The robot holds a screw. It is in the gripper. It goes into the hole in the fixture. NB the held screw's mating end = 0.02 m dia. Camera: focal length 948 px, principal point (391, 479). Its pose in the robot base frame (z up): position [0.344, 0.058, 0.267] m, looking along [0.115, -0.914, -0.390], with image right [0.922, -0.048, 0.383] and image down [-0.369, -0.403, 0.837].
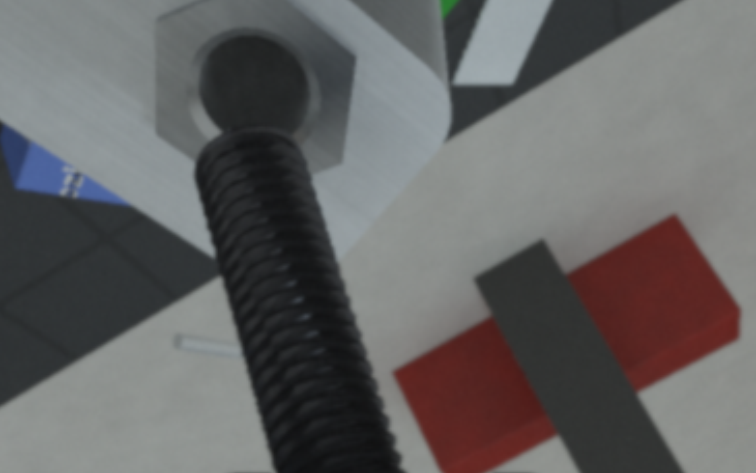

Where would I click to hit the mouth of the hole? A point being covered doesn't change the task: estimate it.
(253, 97)

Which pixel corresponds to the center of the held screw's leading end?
(248, 162)

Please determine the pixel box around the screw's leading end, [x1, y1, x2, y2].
[196, 124, 298, 198]

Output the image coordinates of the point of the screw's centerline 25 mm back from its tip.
(282, 280)

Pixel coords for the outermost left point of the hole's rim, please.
(197, 79)

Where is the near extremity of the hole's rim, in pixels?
(266, 42)

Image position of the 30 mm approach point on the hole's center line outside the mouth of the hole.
(234, 177)

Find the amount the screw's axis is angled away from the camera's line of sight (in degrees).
49.6

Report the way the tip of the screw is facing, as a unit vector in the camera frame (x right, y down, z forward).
[-0.28, -0.89, 0.35]

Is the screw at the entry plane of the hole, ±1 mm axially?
No

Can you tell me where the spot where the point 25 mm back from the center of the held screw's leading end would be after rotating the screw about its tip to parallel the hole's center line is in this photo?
(231, 238)

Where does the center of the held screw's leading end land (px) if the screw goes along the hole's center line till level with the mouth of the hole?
(256, 124)

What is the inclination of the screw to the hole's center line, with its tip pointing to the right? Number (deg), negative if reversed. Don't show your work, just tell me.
-22.9

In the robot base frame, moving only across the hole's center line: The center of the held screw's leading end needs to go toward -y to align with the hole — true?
No

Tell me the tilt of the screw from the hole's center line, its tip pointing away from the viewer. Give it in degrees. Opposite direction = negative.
-17.3

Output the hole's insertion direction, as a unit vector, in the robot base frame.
[0.34, -0.36, -0.87]

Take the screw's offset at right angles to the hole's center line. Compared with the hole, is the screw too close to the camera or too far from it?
Too far

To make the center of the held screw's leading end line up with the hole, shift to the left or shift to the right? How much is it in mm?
1.7 mm left

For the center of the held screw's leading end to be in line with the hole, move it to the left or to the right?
Left

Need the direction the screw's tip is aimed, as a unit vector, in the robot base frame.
[0.11, 0.05, -0.99]

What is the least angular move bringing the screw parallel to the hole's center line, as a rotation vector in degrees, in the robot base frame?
[-24, -15, -3]
